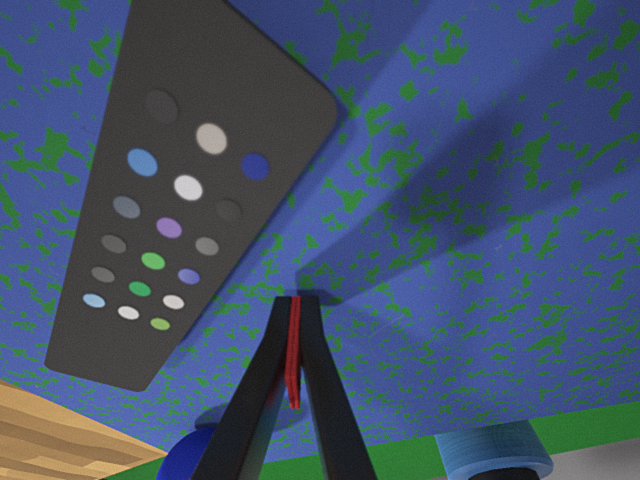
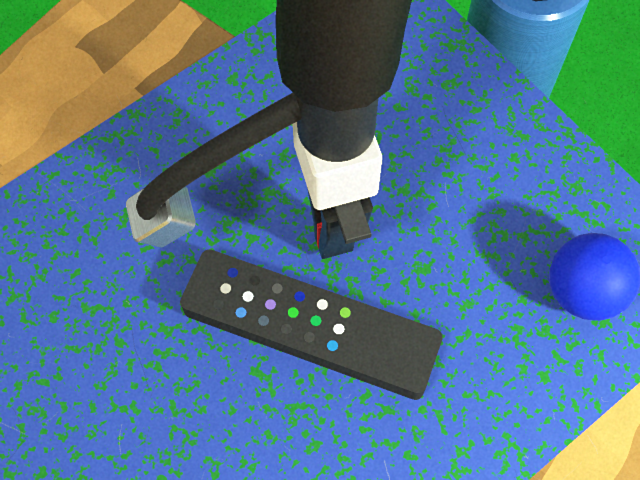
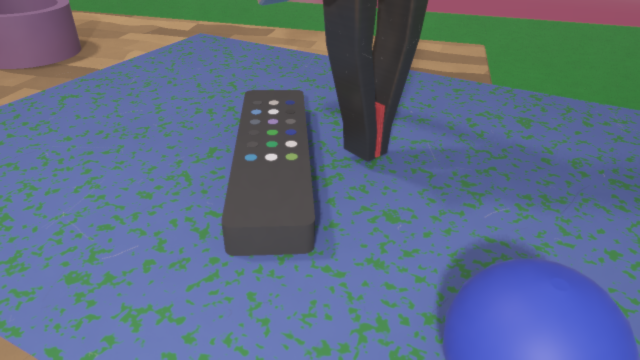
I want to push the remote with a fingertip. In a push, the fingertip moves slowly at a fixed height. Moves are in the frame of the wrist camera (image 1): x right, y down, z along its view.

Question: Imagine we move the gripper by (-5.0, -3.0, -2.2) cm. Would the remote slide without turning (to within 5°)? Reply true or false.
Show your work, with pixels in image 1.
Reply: The push goes from (298, 312) to (159, 249).
In image 1, it goes mostly left.
The center of mass is at (156, 265).
The push's line passes above the center of mass.
Pushing left, above the center of mass, turns it counterclockwise.
Answer: false
